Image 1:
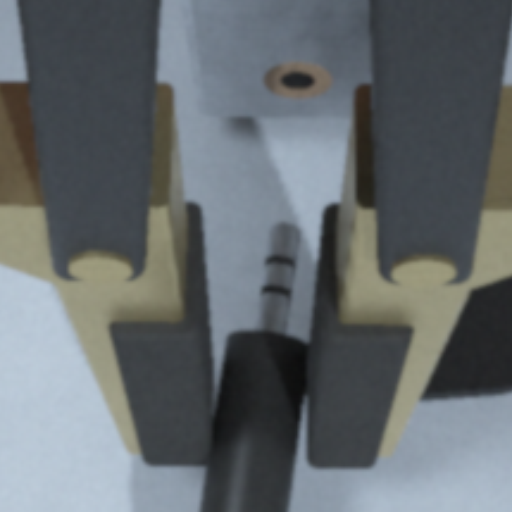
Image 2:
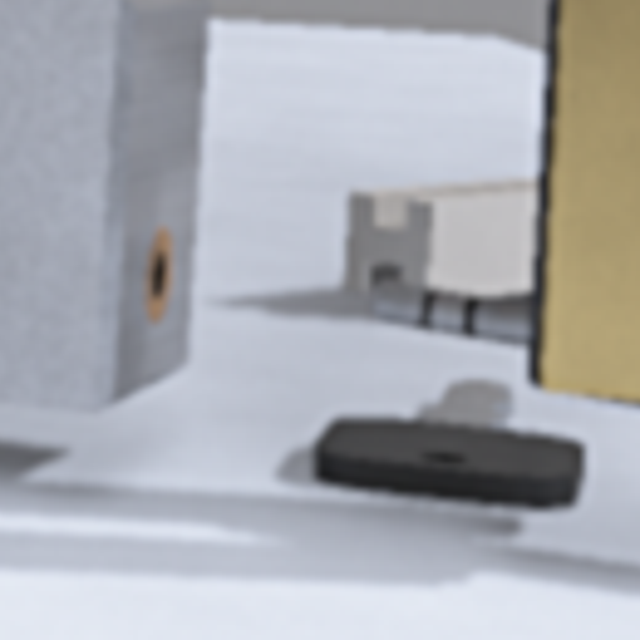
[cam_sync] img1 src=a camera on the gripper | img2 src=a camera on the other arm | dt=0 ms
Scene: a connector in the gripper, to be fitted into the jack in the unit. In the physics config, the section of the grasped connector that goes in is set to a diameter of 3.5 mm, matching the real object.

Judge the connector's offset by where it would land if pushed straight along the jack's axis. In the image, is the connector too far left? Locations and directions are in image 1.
Yes
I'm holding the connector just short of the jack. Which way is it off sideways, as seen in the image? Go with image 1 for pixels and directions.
Left.
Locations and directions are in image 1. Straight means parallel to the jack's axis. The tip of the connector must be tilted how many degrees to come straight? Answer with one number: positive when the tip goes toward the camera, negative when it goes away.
-3°
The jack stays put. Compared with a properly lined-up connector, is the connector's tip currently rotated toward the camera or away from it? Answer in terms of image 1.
The tip is rotated 3° toward the camera.
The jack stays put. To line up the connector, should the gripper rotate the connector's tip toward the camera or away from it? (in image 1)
Rotate the tip 3° away from the camera.
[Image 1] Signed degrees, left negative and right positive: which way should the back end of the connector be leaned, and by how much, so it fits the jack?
+6°
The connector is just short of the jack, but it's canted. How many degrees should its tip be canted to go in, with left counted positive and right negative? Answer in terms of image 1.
+6°
